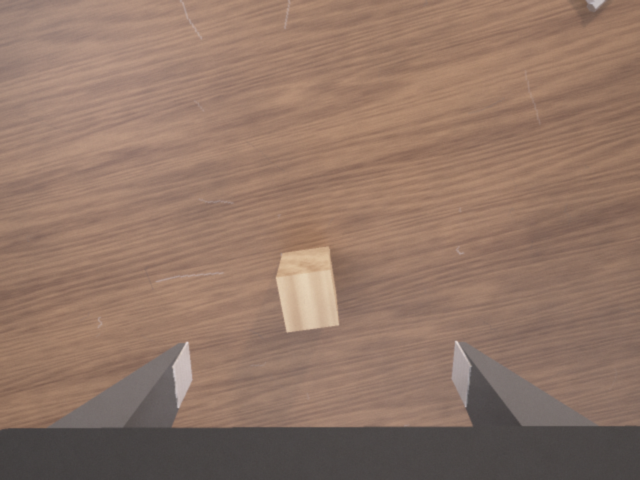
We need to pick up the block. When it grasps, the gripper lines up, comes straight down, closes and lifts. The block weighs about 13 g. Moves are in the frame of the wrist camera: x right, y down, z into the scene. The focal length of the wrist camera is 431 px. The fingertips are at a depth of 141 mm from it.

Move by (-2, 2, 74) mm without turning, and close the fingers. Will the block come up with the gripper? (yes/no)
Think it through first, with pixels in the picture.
Open fingertips: (231, 324) and (403, 323)
Their height above the table: 13 mm
Way in: clear.
The fingers overlap it by 21 mm from their tips.
They meet a corner or a slope.
That's too steep for friction to hold.
Answer: no
